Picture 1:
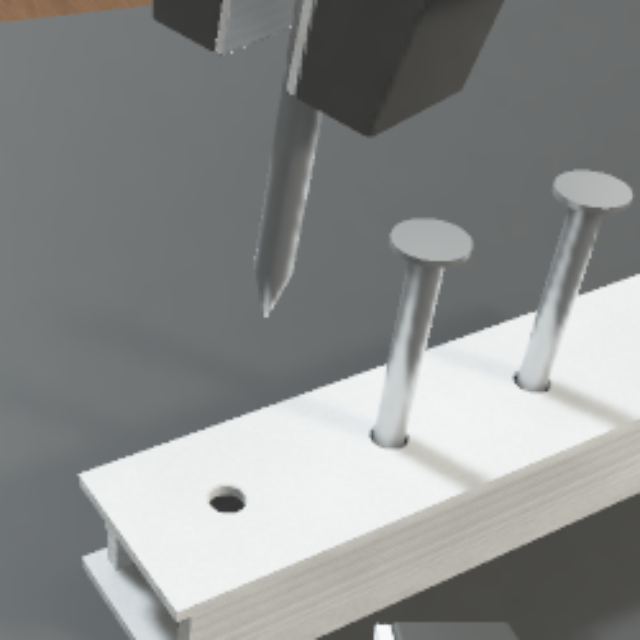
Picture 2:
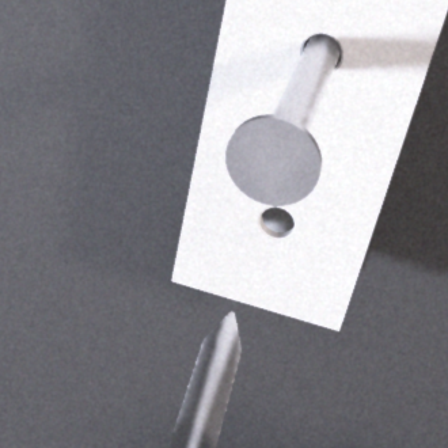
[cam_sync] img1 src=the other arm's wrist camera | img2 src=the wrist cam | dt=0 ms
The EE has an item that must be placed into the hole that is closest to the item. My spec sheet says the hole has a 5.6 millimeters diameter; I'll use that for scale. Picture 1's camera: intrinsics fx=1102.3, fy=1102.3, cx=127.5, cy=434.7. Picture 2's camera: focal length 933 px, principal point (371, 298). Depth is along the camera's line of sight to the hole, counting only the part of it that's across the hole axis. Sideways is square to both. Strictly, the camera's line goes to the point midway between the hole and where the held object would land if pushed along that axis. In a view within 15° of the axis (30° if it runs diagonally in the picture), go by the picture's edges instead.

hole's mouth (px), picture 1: (227, 498)
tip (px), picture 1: (265, 315)
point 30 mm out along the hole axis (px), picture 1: (242, 328)
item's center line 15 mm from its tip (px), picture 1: (282, 214)
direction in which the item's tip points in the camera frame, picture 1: [-0.05, 0.72, 0.70]
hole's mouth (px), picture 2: (276, 223)
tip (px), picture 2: (231, 314)
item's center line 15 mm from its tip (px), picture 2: (209, 389)
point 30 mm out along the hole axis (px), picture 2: (232, 337)
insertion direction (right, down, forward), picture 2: [0.11, -0.56, 0.82]
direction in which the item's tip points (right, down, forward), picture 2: [0.05, -0.56, 0.83]
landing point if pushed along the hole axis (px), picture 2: (277, 201)
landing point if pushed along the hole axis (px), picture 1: (247, 486)

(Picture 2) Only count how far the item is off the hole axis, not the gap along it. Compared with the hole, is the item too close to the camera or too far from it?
Too close

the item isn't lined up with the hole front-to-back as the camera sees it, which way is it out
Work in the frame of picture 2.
forward, toward the camera
